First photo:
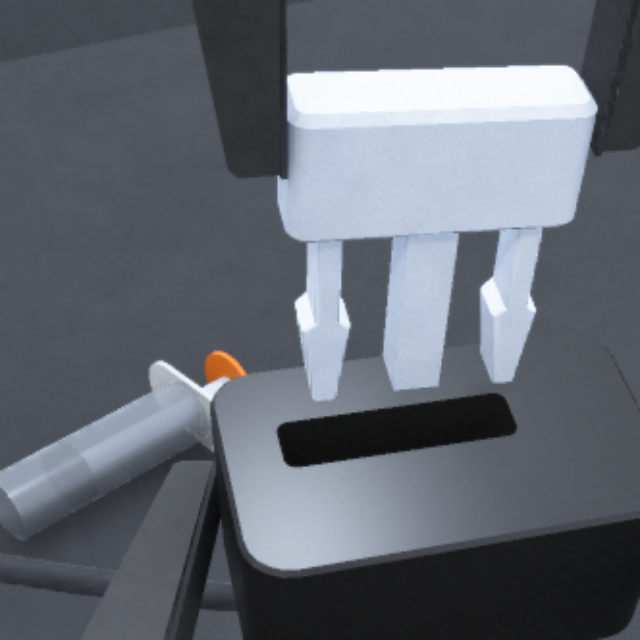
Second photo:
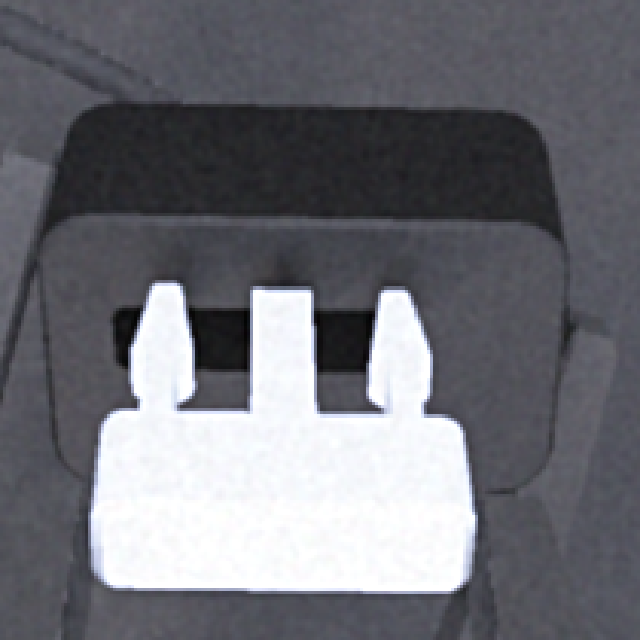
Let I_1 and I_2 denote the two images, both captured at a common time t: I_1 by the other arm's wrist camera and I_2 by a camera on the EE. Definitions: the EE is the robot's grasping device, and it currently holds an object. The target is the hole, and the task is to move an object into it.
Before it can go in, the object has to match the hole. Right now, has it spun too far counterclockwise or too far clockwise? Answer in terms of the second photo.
clockwise
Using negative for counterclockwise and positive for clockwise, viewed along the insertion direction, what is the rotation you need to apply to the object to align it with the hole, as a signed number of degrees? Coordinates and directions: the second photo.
-2°
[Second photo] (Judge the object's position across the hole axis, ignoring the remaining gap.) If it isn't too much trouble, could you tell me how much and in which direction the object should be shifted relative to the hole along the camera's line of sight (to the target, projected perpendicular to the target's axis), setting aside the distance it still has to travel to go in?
5.5 mm away from the camera
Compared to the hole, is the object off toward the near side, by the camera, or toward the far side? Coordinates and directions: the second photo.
Toward the near side, 5.5 mm.
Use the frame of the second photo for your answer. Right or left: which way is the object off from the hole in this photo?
It's off to the right.
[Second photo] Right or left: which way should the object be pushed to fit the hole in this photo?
It should be pushed to the left.
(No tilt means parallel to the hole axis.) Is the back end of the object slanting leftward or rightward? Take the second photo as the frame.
It slants rightward.
